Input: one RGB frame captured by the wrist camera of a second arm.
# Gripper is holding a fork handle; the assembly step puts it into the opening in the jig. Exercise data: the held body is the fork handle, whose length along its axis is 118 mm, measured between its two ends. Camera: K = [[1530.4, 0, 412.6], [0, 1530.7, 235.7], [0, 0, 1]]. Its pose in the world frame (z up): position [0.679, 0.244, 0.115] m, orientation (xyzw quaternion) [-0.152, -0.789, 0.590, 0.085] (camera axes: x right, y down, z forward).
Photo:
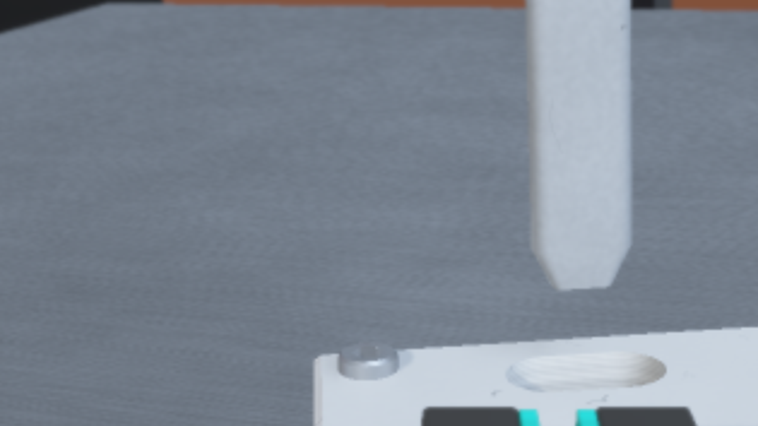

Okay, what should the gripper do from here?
It's lined up and straight, so slide it straight in.
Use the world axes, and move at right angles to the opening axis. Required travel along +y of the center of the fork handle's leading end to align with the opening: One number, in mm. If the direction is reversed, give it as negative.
2
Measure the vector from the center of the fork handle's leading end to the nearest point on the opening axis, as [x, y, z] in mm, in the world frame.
[0.6, 1.8, 0.0]
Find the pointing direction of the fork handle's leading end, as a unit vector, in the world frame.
[0.00, 0.00, -1.00]
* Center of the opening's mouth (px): (585, 371)
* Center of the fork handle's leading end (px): (581, 285)
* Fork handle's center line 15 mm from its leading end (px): (579, 133)
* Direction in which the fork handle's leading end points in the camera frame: [0.05, 0.96, 0.29]
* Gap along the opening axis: 8 mm
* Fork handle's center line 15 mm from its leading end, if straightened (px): (579, 133)
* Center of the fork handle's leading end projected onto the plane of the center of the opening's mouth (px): (582, 364)
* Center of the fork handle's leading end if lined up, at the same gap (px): (584, 291)
